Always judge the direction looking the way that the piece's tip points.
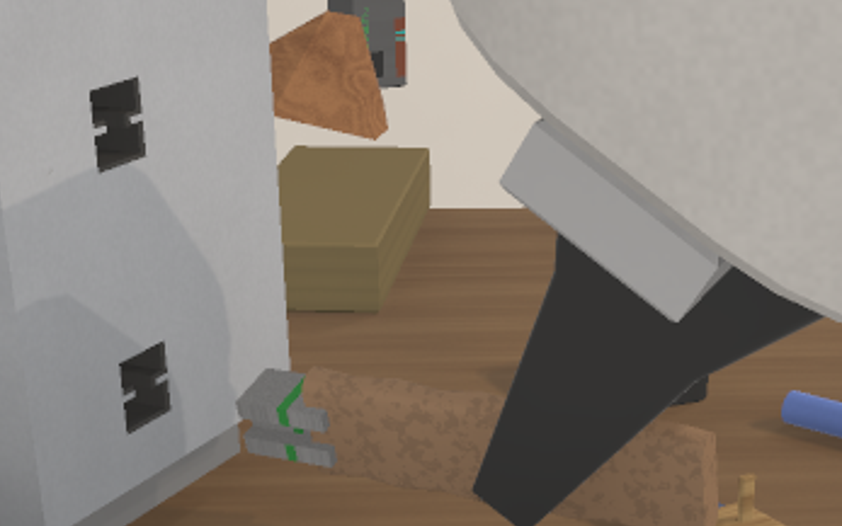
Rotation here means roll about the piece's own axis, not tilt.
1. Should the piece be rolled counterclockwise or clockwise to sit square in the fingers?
clockwise
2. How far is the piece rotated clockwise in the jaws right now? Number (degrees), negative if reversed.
-9
